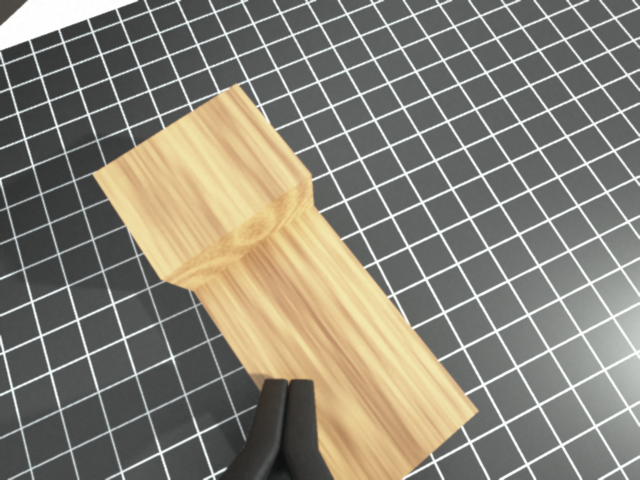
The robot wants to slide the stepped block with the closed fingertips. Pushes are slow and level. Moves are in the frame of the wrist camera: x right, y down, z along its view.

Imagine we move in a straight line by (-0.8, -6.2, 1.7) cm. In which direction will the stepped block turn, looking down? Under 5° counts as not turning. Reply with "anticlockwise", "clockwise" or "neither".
neither

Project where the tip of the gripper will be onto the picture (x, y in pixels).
(269, 198)
